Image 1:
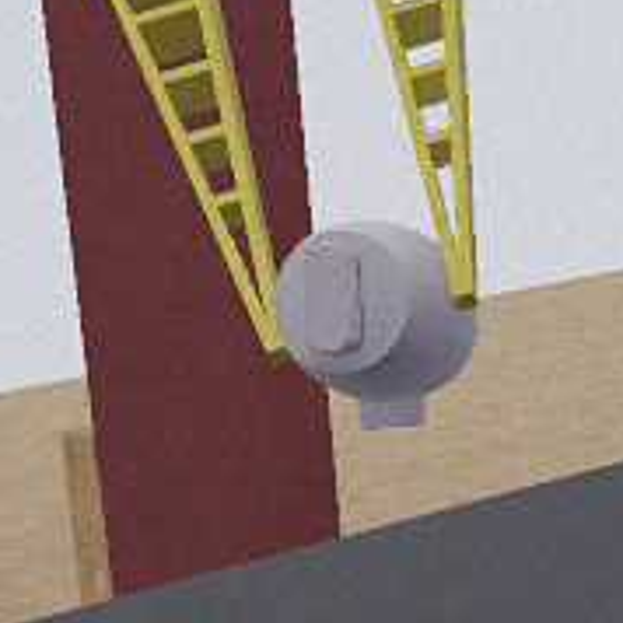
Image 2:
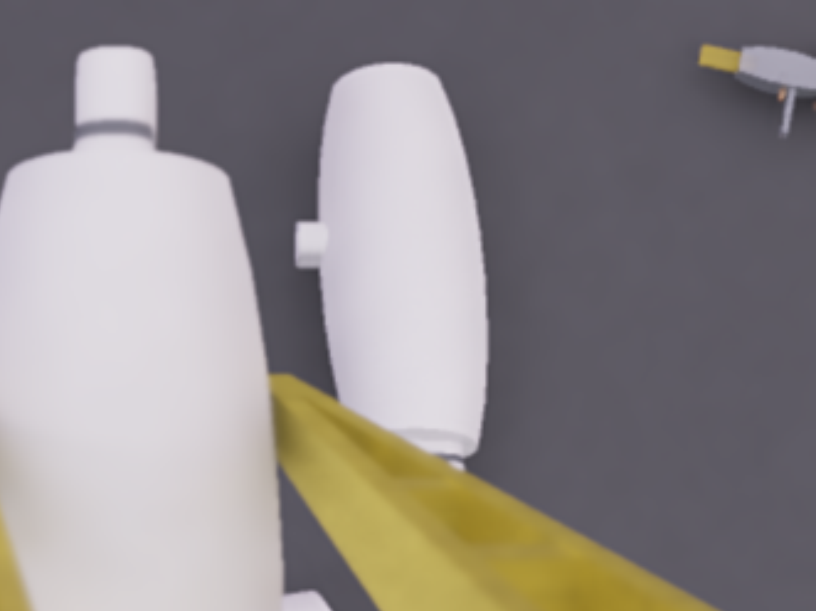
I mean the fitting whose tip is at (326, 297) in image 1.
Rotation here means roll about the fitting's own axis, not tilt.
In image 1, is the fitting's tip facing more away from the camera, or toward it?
Toward
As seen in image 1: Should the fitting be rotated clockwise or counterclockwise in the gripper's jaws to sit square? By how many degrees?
Counterclockwise, 13°
